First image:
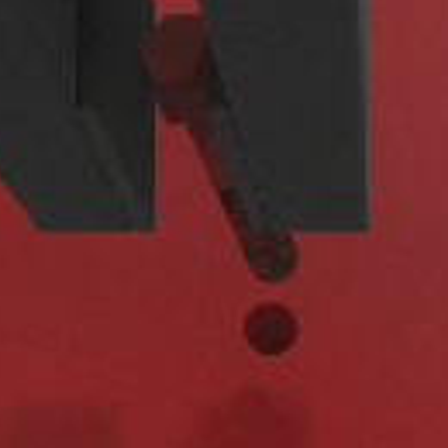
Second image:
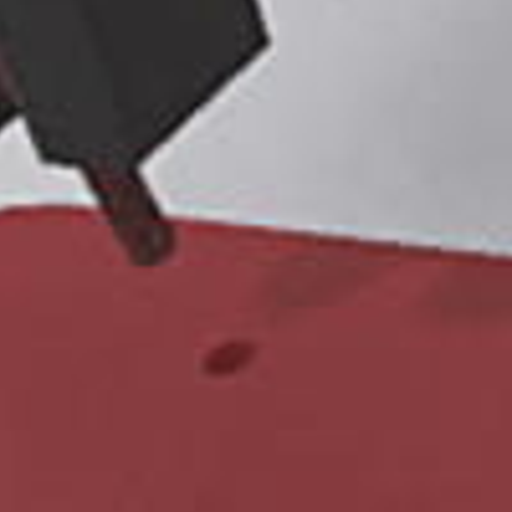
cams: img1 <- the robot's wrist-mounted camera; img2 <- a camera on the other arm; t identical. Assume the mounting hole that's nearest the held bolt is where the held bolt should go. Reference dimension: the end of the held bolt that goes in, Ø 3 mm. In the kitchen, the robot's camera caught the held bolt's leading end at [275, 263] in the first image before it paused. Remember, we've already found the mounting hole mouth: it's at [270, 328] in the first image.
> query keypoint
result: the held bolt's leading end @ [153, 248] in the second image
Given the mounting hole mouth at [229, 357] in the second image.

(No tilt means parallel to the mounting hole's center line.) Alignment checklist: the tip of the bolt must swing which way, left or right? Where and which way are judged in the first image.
left
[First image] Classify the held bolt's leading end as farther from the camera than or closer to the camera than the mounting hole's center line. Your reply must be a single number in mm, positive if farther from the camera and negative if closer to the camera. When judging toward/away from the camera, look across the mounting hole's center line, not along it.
0.3
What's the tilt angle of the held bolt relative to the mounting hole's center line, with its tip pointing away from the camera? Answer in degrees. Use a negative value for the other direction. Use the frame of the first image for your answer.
-16
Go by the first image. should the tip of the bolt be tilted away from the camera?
yes
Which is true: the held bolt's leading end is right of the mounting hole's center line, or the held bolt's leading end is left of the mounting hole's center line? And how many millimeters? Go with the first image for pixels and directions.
1.4 mm right
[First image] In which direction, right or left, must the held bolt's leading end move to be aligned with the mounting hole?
Left
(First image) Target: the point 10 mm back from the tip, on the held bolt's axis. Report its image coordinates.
[225, 146]
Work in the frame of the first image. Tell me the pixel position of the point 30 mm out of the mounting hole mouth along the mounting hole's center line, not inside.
[193, 85]
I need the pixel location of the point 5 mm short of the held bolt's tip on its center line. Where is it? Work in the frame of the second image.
[119, 189]
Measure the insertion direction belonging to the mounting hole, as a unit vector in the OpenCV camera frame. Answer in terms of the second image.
[0.32, 0.76, 0.56]
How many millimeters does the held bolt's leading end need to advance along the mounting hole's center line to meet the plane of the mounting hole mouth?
8.1 mm
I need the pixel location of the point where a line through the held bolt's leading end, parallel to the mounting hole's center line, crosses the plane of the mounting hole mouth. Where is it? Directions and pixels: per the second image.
[205, 363]
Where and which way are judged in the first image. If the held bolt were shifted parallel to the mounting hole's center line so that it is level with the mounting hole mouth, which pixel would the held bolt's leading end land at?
[290, 317]
